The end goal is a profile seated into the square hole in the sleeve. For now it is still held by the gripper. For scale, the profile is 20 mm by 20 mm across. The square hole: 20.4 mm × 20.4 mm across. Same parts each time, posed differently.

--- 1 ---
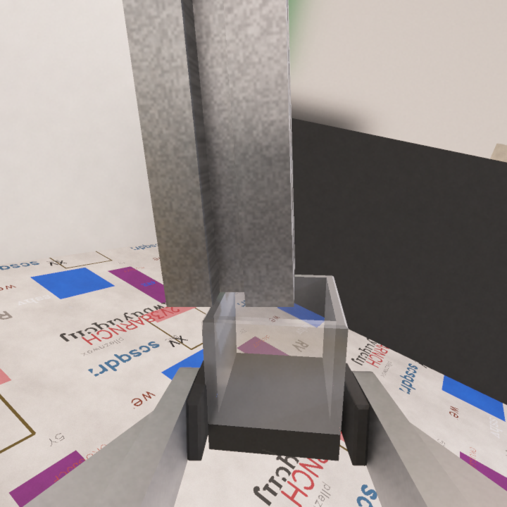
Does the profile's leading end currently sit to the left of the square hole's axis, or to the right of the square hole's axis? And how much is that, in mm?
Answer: 7.1 mm left

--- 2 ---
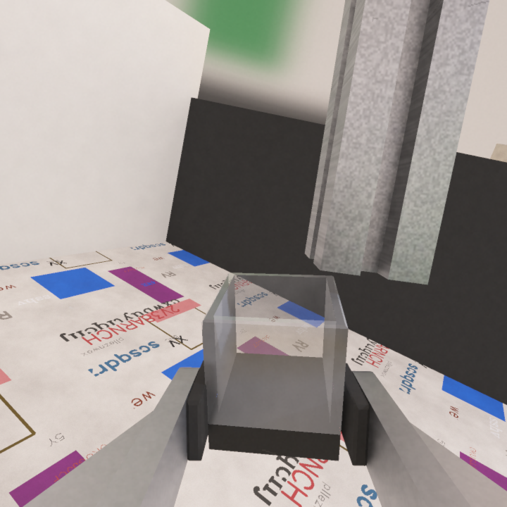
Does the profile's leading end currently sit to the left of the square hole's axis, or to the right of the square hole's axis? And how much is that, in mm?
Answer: 15.8 mm right
